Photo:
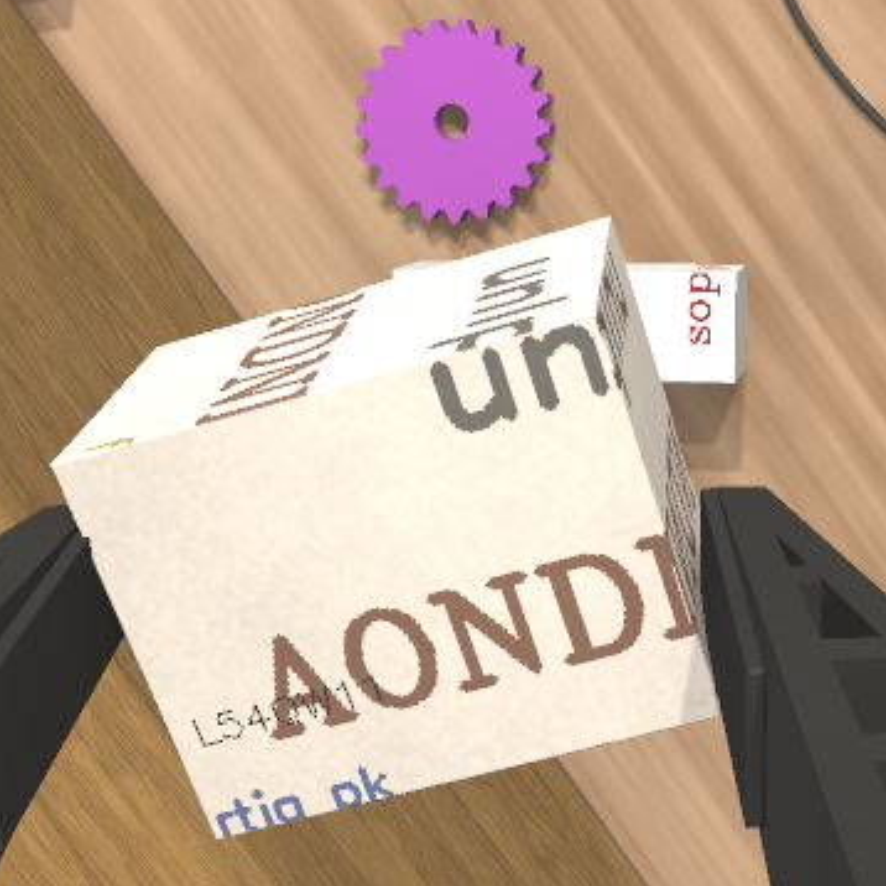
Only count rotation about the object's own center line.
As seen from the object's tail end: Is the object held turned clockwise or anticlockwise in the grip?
Anticlockwise
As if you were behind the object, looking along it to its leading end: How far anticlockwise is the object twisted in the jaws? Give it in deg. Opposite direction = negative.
16
